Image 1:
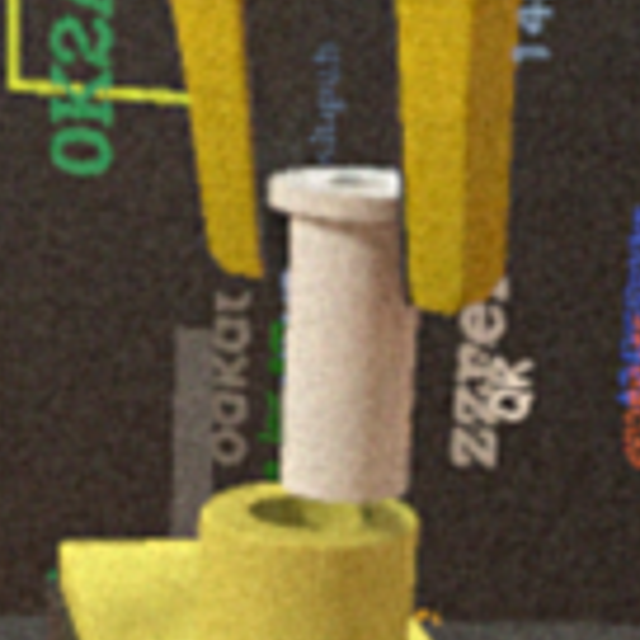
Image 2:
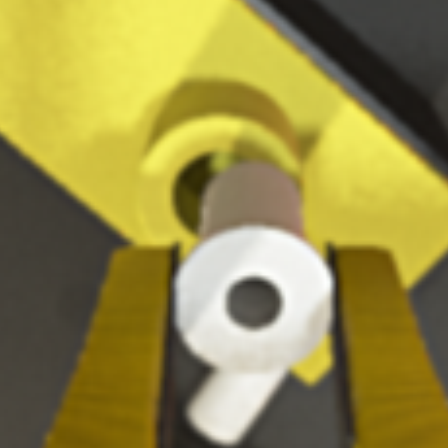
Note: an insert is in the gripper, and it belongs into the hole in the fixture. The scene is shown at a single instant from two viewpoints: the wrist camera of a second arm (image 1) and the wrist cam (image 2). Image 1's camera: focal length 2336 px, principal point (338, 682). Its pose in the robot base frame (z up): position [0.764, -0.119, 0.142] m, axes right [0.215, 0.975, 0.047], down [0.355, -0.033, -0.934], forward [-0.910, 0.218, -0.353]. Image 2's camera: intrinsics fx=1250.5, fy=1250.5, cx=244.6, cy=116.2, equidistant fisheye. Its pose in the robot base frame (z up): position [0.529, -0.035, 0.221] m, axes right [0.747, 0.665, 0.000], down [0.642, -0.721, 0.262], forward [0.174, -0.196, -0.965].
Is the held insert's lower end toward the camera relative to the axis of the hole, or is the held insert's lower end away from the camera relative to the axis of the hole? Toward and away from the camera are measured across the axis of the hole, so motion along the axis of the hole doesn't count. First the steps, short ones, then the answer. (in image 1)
Image 1: tip at (344, 484), hole at (309, 512)
Image 2: tip at (252, 208), hole at (219, 197)
Let g be the gap along the axis, d the offset away from image 1's camera, and s the offset to the right in image 1
s ≈ 3.1 mm
In image 1 it looks 2.7 mm out along the axis: 0.96 g + 0.28 d = 2.7
In image 2 it looks 1.0 mm out along the axis: 0.32 g - 0.74 d - 0.6 s = 1.0
Solving: g = 3.5 mm, d = -2.4 mm
Answer: toward
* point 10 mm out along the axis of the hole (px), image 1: (314, 408)
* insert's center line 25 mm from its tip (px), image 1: (357, 212)
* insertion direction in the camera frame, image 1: [-0.05, 0.93, 0.35]
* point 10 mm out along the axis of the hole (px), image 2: (218, 226)
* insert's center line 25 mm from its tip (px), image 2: (253, 292)
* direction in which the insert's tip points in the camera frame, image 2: [0.00, -0.26, 0.97]
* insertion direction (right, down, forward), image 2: [0.00, -0.26, 0.97]
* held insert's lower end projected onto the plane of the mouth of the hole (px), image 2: (252, 198)
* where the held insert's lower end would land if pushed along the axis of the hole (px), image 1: (342, 521)
